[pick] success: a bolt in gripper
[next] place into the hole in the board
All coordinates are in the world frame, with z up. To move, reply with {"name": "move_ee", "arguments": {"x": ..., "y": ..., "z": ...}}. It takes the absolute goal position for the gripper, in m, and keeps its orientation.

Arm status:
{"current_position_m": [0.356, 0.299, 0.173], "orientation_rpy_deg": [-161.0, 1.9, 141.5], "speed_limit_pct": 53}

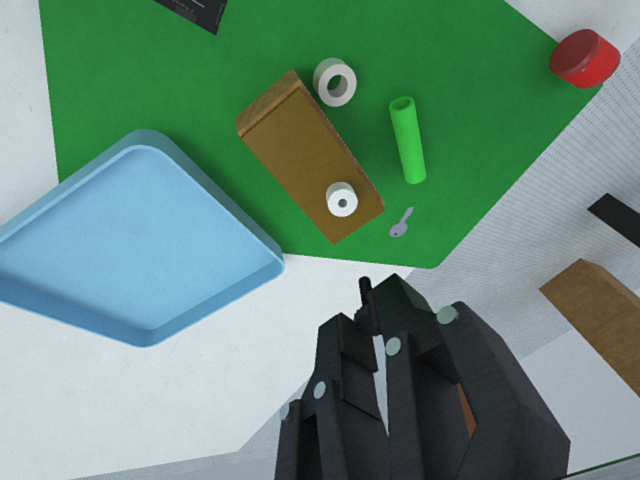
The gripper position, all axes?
[0.356, 0.299, 0.173]

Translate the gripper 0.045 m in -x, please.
{"name": "move_ee", "arguments": {"x": 0.311, "y": 0.299, "z": 0.173}}
